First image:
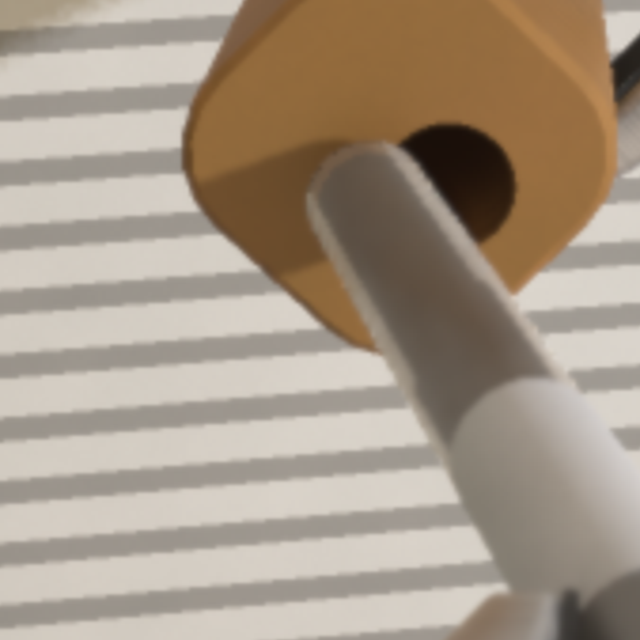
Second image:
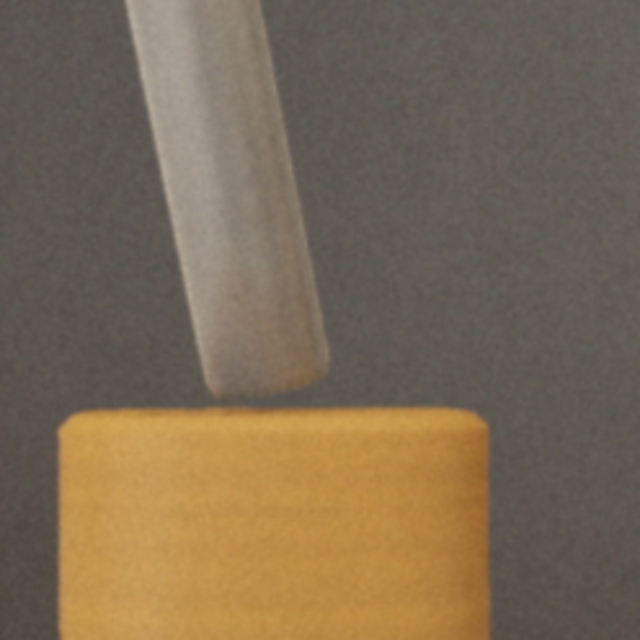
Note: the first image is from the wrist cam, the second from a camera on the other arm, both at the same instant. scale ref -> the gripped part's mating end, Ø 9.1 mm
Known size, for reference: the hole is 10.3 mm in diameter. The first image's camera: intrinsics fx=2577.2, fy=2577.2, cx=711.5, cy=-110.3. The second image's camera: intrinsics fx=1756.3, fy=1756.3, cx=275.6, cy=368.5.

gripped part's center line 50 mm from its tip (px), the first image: (530, 459)
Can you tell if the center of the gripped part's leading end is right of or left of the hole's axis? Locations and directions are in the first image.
left
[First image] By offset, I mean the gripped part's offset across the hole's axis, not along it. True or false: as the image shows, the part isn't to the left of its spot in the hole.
False
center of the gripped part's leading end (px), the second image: (270, 383)
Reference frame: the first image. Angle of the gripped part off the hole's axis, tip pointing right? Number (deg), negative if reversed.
-14.7
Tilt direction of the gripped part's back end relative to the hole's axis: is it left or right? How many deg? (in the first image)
right, 14.7°
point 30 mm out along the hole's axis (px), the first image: (433, 322)
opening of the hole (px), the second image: (208, 413)
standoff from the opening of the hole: 2.1 mm
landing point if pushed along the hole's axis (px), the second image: (270, 411)
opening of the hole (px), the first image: (448, 187)
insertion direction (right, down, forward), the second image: [0.01, 1.00, 0.00]
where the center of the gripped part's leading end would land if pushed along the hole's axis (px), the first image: (366, 187)
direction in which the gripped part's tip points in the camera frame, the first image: [-0.32, -0.19, 0.93]
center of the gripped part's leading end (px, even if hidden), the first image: (364, 195)
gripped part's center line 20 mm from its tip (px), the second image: (215, 110)
